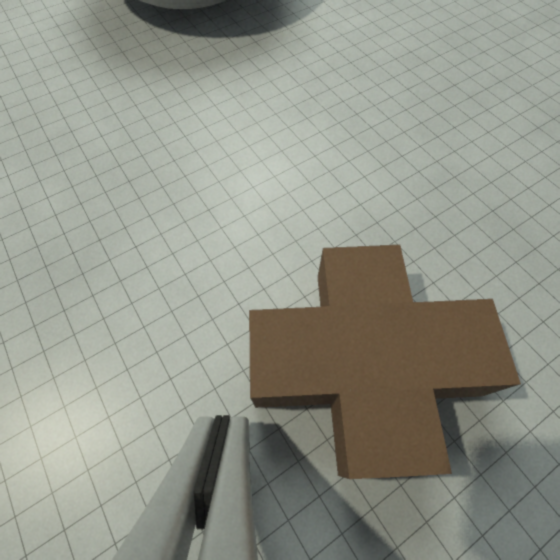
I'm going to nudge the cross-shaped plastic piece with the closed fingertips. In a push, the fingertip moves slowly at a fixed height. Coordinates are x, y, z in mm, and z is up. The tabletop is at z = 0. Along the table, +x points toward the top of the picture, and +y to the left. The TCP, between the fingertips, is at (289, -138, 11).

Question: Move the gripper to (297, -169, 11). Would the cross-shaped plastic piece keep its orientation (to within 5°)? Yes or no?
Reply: Yes

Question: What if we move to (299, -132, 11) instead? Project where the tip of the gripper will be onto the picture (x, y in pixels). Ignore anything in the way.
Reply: (206, 397)

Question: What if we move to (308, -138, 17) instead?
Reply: (224, 365)
